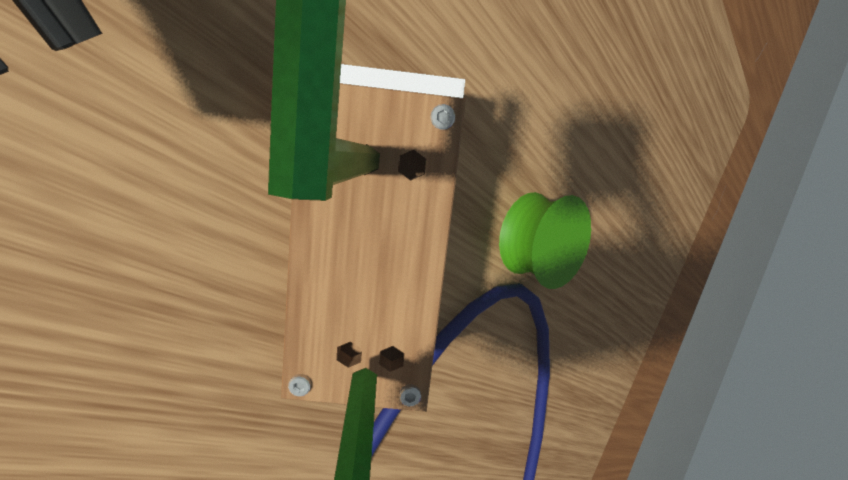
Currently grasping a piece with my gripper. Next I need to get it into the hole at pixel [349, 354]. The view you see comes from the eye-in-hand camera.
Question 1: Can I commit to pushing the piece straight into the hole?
No. Swing the piece's tail end 4° left and 2° towards the camera, pivoting on its leading end. Move the piece 5.9 mm left and 1.1 mm towards the camera. Then slide it straight in.

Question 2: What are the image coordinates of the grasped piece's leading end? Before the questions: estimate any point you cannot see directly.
(364, 379)

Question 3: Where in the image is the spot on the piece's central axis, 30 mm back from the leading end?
(354, 463)

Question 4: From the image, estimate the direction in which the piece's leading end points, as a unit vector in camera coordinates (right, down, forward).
[-0.07, -0.24, 0.97]

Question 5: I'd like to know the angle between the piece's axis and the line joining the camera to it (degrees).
32°

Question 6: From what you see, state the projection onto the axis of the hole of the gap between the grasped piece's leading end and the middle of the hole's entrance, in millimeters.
8.9 mm

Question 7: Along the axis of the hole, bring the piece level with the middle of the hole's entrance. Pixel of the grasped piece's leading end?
(368, 363)

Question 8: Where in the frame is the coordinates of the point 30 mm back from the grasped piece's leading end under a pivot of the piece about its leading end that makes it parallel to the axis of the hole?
(346, 456)
